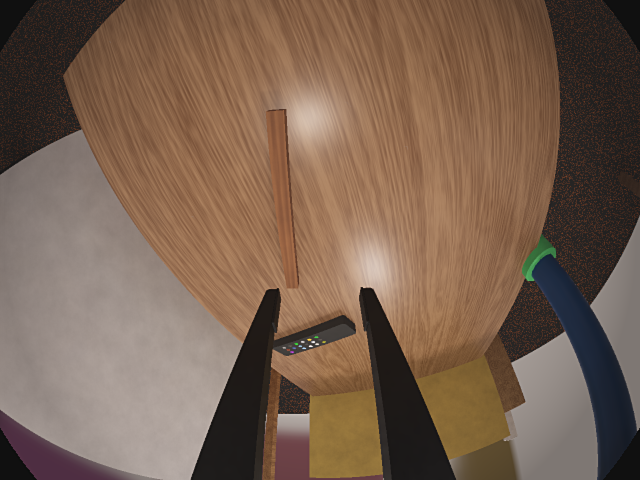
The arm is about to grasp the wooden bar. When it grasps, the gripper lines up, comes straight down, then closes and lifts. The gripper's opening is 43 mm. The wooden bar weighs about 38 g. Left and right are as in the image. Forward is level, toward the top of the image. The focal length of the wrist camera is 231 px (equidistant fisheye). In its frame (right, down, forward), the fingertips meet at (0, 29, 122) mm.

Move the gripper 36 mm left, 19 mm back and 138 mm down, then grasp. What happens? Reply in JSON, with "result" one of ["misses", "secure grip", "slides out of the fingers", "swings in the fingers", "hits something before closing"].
{"result": "secure grip"}

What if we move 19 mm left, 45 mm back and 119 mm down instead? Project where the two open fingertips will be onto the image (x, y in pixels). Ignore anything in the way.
(281, 233) and (321, 233)

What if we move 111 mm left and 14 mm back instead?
(138, 296) and (183, 301)

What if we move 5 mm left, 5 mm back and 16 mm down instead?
(275, 278) and (346, 277)

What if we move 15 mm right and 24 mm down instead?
(309, 263) and (378, 262)

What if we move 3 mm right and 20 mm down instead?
(288, 268) and (359, 267)

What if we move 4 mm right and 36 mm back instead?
(292, 327) and (358, 326)

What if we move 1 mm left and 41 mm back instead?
(286, 331) and (350, 331)

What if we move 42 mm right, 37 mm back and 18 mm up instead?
(353, 352) and (417, 345)
